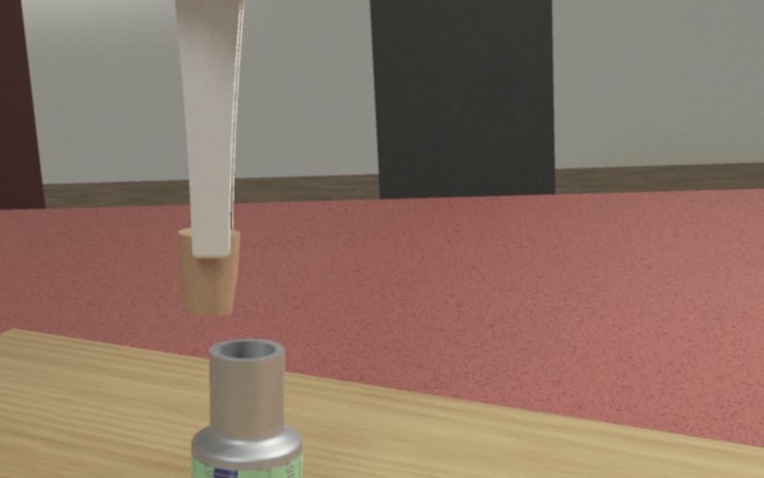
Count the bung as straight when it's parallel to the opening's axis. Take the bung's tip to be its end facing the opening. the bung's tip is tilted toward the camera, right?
yes

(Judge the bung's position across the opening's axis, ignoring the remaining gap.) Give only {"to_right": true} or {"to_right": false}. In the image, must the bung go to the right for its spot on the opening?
{"to_right": true}

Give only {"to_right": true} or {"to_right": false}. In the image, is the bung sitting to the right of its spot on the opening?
{"to_right": false}

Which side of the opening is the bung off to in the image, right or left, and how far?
Left, 14.4 mm
